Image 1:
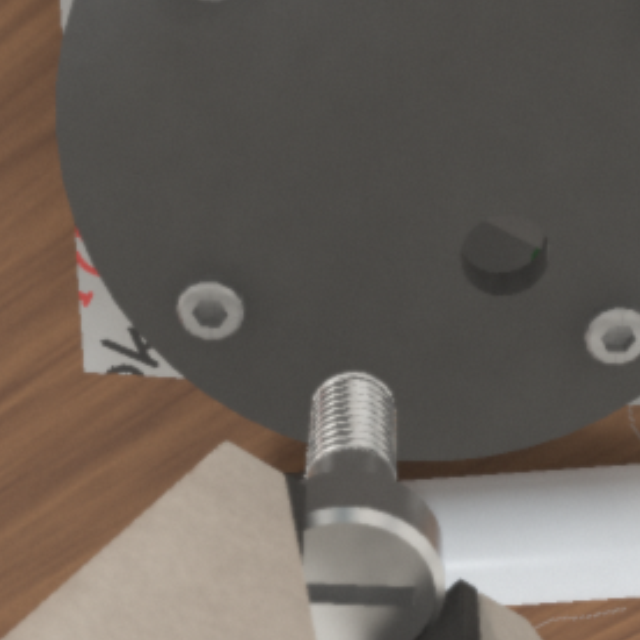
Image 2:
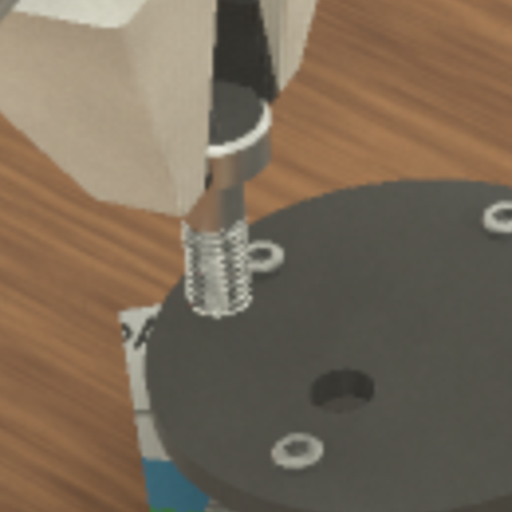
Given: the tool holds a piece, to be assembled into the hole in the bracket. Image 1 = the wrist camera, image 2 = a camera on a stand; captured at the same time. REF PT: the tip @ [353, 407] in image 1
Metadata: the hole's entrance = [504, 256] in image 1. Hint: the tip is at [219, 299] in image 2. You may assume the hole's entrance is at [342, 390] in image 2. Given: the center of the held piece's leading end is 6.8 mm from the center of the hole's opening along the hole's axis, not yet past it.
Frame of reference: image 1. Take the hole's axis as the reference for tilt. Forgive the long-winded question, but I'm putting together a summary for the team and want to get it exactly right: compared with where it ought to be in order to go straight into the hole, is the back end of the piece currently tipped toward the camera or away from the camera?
Toward

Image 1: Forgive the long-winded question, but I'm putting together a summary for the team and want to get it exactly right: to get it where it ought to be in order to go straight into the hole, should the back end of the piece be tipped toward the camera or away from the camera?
Away

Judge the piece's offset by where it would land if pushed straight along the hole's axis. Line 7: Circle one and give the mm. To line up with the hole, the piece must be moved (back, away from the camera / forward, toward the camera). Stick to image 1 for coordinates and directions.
Forward, toward the camera, 11.0 mm

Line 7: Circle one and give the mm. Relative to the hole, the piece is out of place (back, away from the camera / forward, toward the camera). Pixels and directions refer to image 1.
Back, away from the camera, 11.0 mm

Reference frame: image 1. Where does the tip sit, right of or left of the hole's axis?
left
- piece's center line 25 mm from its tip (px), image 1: [348, 567]
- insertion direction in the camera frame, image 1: [-0.01, -0.63, 0.78]
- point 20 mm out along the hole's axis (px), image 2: [325, 264]
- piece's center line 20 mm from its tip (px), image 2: [211, 170]
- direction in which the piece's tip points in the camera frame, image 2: [-0.01, 0.81, 0.59]
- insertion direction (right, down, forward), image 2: [0.05, 0.80, 0.60]
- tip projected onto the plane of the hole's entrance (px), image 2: [225, 341]
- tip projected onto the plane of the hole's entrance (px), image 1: [354, 367]
